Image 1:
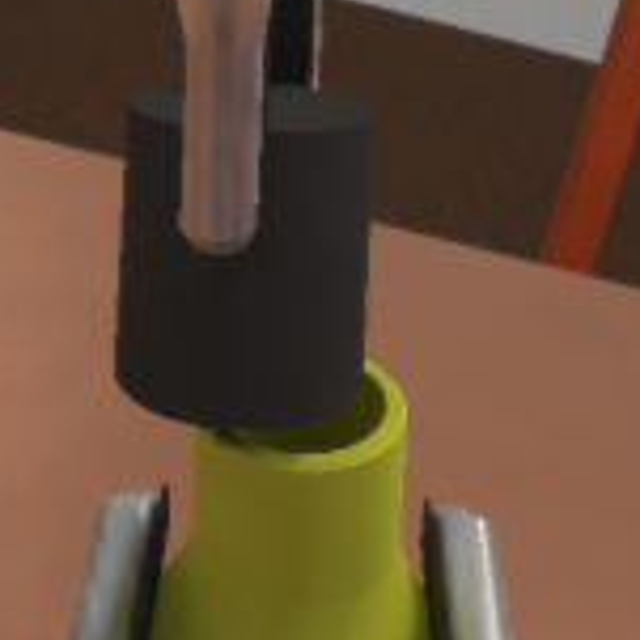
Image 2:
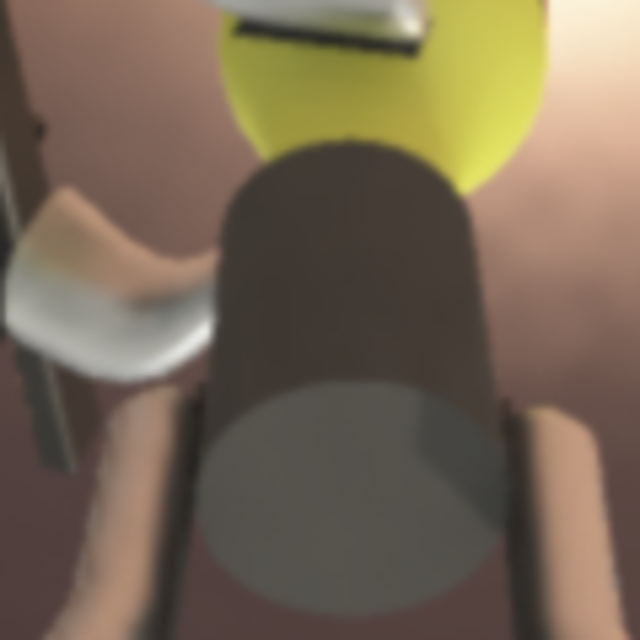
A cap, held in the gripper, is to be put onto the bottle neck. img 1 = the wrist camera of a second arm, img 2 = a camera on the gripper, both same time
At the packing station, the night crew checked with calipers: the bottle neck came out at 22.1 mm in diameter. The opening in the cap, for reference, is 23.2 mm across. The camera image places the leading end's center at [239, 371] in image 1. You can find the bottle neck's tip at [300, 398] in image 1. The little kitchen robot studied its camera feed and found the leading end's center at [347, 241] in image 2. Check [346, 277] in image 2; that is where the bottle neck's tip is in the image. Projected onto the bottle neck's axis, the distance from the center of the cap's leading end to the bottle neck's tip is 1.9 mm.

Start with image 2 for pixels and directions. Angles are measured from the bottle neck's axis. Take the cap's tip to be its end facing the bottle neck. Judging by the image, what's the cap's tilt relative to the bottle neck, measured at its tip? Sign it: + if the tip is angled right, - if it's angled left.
-8°
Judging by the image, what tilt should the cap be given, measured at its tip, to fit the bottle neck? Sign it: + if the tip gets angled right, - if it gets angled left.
8°
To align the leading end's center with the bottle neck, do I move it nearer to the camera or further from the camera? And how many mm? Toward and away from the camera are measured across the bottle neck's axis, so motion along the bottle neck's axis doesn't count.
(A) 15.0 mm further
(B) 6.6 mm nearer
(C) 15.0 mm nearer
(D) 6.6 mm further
D
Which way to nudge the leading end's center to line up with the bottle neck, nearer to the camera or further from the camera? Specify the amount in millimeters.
Further, 6.6 mm
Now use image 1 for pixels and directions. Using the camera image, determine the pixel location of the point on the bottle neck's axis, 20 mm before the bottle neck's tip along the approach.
[308, 215]
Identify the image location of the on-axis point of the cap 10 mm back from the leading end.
[243, 276]
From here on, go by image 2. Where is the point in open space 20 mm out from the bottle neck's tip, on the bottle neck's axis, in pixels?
[319, 451]
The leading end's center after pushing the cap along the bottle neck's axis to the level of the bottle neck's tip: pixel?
[349, 227]
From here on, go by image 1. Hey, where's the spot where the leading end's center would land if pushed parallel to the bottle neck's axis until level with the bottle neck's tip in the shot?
[238, 388]
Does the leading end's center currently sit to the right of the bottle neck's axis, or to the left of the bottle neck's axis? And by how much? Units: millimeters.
Left, 6.5 mm
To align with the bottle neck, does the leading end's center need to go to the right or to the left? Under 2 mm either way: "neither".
Right
